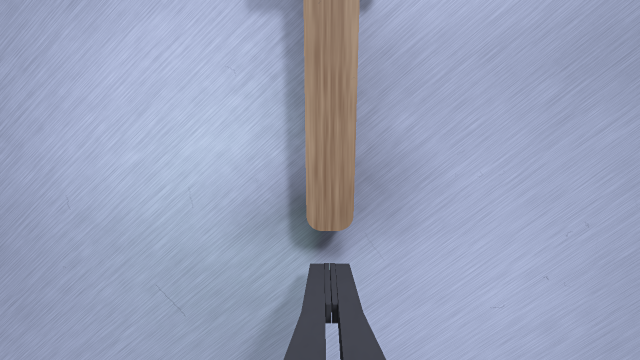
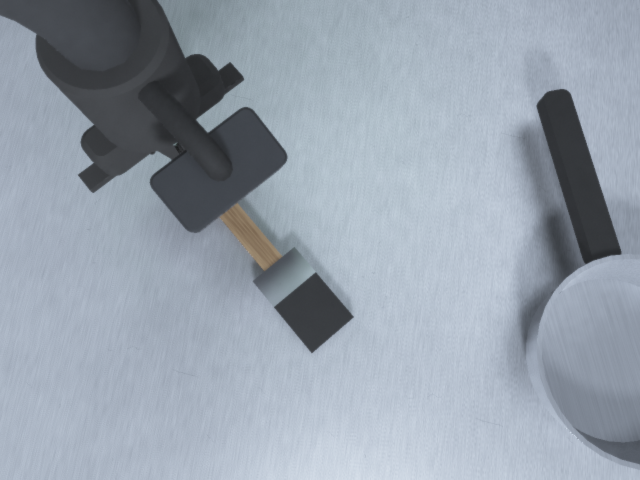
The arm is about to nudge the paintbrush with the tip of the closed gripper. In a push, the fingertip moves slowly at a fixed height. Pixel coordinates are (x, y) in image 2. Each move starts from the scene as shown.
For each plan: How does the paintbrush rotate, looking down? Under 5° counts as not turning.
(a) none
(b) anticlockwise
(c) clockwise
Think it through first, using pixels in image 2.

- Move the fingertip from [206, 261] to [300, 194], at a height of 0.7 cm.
Center of mass: [276, 268]
Looking along the push, its line passes 3.7 cm left of the center of mass.
Pushing on the left turns it clockwise.
Answer: c

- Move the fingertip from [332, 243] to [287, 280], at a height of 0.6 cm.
Center of mass: [276, 268]
Looking along the push, its line passes 1.3 cm left of the center of mass.
Pushing on the left turns it clockwise.
Answer: c

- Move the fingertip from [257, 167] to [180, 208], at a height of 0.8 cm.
Center of mass: [276, 268]
Looking along the push, its line passes 8.0 cm right of the center of mass.
Pushing on the right turns it counterclockwise.
Answer: b
